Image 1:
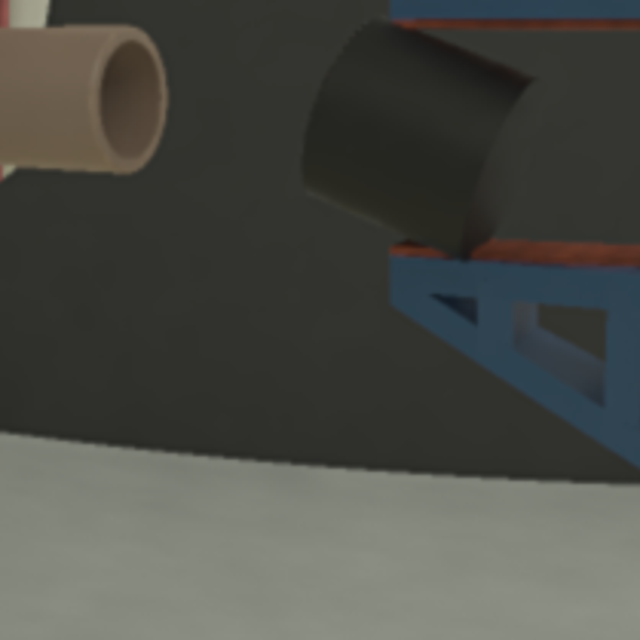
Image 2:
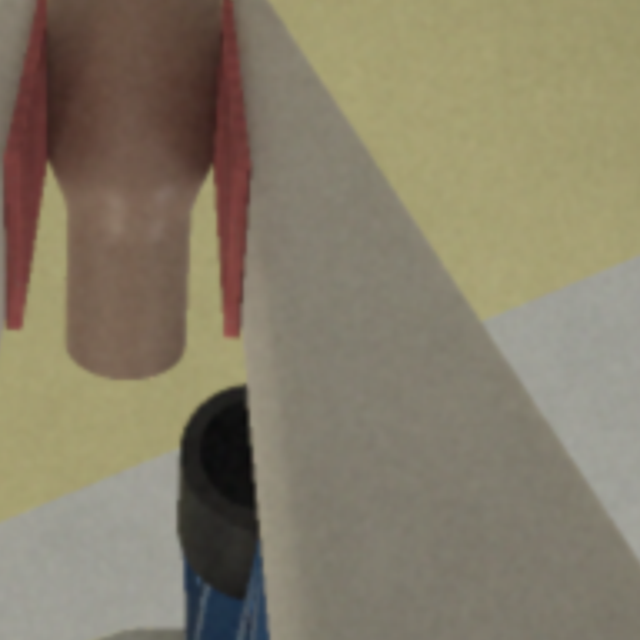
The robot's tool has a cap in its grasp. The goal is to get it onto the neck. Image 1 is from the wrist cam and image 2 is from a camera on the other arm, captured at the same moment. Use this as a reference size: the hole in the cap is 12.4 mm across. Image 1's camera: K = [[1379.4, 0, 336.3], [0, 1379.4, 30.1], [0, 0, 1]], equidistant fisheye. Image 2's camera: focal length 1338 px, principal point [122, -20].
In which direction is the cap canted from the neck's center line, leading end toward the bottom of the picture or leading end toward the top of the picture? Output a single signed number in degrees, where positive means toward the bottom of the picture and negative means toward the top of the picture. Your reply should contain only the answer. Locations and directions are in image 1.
-20

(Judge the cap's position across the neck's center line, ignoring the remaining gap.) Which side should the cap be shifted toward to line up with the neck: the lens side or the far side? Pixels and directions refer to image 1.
the lens side

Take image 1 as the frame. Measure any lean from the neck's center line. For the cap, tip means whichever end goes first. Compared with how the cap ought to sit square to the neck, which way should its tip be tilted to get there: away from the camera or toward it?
Away from the camera

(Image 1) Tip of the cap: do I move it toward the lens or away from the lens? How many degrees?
Away from the lens, 2°
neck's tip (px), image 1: [131, 99]
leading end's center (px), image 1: [347, 105]
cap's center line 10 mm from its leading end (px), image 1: [452, 149]
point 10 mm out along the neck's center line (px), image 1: [242, 102]
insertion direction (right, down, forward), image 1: [-0.92, 0.00, 0.39]
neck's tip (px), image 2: [125, 344]
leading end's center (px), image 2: [260, 452]
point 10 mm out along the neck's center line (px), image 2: [123, 429]
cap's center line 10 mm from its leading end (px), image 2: [255, 503]
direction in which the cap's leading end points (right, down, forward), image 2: [-0.01, -0.76, -0.64]
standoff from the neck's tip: 13 mm
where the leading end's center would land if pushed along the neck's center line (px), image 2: [268, 344]
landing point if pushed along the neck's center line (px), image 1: [213, 102]
